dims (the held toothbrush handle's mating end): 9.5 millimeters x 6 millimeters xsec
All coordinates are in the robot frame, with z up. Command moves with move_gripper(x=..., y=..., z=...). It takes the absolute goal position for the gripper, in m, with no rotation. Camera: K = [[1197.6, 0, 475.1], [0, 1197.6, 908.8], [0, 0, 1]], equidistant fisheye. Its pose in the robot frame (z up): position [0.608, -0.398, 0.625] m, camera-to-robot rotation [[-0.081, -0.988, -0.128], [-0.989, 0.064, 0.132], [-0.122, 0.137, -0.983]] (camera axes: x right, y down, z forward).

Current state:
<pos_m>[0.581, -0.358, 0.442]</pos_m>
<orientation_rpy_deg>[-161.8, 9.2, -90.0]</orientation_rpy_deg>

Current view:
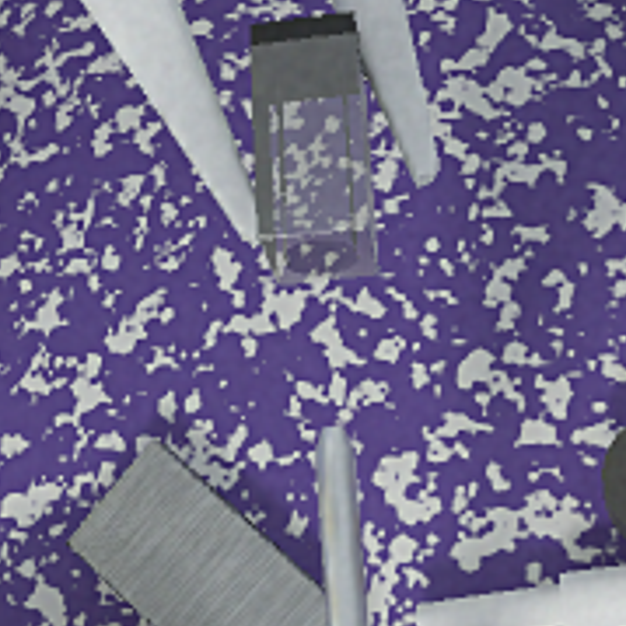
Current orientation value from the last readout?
[-161.8, 9.2, -90.0]
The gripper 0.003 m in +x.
move_gripper(x=0.584, y=-0.358, z=0.442)
